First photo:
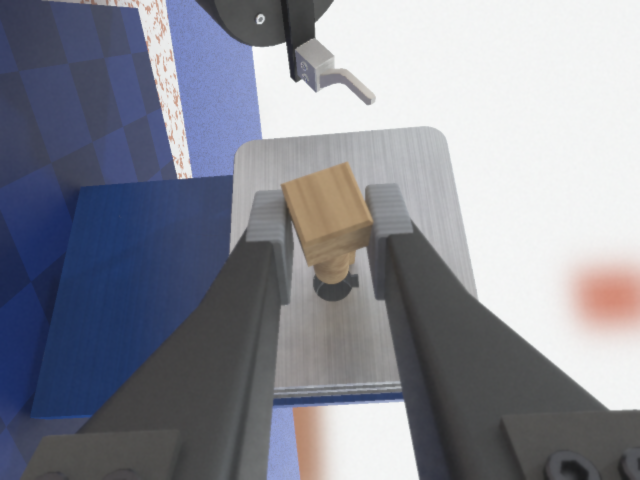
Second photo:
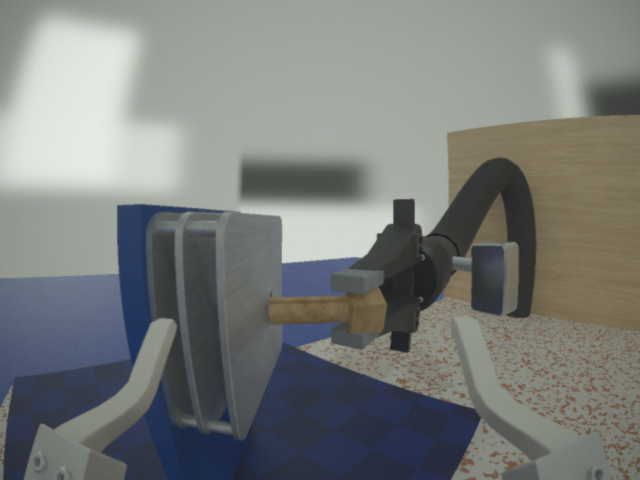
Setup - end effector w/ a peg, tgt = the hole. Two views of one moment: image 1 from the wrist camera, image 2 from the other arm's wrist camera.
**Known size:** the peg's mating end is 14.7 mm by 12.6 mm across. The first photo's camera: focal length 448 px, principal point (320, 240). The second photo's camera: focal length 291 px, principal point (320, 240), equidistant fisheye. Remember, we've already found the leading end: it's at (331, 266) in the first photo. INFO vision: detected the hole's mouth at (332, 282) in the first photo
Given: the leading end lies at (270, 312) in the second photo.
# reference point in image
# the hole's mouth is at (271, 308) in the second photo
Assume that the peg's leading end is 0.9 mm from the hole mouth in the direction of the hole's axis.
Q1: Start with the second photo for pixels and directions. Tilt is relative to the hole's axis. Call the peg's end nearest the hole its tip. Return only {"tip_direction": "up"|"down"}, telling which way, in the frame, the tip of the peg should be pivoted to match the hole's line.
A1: {"tip_direction": "up"}
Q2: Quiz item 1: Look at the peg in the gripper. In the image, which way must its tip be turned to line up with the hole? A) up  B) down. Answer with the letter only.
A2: A
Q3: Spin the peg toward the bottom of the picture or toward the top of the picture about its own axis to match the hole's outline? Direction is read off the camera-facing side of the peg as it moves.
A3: Up
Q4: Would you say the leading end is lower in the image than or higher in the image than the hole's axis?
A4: Lower
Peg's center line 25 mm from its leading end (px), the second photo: (318, 311)
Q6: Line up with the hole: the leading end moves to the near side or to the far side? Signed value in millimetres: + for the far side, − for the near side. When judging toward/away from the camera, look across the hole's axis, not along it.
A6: 5.2
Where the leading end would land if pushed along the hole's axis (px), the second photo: (268, 312)
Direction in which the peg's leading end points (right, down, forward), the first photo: [0.04, 0.32, 0.95]
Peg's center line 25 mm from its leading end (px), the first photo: (329, 245)
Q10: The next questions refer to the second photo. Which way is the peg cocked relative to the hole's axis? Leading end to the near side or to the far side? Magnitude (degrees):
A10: 5 deg to the near side
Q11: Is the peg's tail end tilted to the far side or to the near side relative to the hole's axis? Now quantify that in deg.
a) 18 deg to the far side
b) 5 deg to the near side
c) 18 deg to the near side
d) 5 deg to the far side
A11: d
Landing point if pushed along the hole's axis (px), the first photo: (331, 267)
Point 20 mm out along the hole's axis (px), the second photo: (308, 310)
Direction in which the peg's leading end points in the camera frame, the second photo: [-1.00, 0.01, -0.06]
